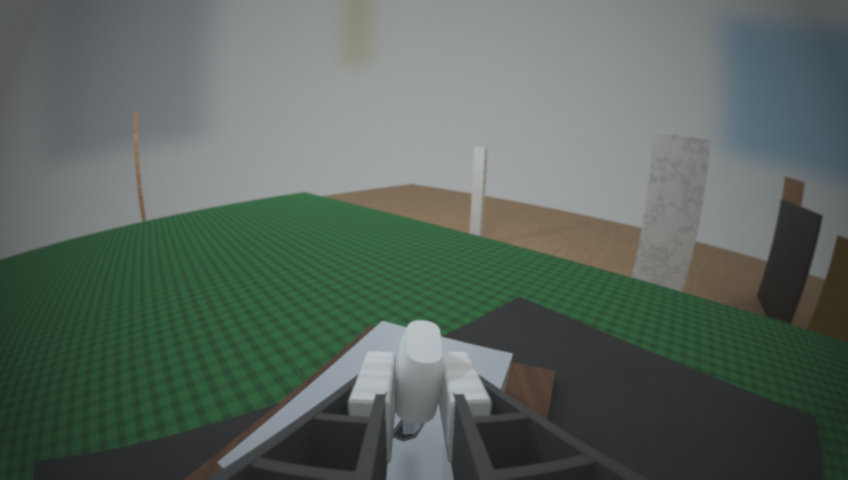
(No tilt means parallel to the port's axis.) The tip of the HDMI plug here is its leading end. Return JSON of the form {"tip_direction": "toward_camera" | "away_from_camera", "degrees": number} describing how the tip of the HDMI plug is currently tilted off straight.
{"tip_direction": "away_from_camera", "degrees": 3.2}
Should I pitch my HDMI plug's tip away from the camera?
No.
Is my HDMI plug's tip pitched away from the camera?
Yes.
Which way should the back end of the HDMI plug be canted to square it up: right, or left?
It should be canted left.
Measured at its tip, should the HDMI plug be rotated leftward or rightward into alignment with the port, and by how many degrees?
Rightward, 5.9°
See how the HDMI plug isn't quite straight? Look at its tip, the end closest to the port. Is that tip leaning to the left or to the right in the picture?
Left
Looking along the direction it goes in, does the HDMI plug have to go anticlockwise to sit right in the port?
No
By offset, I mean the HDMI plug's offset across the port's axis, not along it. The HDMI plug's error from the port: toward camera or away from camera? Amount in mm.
Toward camera, 3 mm.
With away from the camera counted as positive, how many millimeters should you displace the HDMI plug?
3 mm
